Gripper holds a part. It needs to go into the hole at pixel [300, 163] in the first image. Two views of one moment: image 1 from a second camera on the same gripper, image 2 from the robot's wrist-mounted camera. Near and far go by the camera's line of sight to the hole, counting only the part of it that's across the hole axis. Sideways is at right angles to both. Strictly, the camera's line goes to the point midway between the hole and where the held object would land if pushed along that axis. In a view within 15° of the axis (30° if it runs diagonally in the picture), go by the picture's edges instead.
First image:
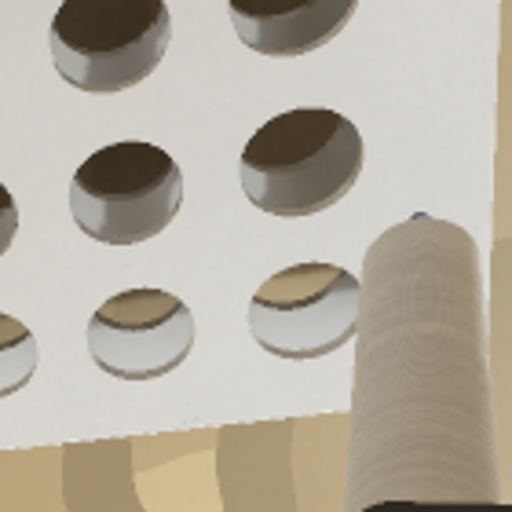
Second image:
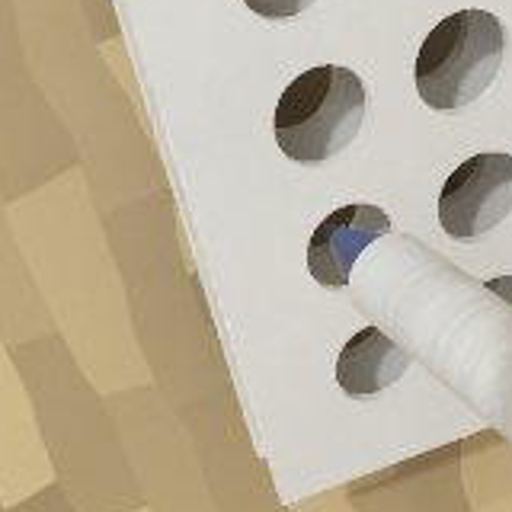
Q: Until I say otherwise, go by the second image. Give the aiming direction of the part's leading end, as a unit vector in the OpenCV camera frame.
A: [-0.38, -0.56, 0.73]

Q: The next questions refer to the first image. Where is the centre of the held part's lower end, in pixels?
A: (419, 215)

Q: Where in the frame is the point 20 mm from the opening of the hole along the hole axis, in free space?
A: (322, 225)

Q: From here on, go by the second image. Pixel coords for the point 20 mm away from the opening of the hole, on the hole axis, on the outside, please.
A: (371, 167)

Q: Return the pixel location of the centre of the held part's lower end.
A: (326, 227)

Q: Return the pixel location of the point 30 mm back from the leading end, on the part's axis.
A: (461, 333)

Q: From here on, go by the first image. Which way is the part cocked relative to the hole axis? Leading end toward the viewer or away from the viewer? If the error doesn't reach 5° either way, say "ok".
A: Away

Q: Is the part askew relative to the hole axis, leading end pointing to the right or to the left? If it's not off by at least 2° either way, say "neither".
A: Right

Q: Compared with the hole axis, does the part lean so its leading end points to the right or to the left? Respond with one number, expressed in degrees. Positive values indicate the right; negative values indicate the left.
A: 8

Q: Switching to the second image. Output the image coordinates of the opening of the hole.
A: (323, 117)

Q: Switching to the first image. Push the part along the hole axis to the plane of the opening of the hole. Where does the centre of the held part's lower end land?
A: (378, 132)

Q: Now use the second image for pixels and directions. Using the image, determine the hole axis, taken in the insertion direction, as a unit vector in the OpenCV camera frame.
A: [-0.21, -0.59, 0.78]

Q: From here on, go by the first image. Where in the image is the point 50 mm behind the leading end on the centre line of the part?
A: (420, 429)

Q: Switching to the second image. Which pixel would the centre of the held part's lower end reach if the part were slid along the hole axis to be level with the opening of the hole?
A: (268, 155)
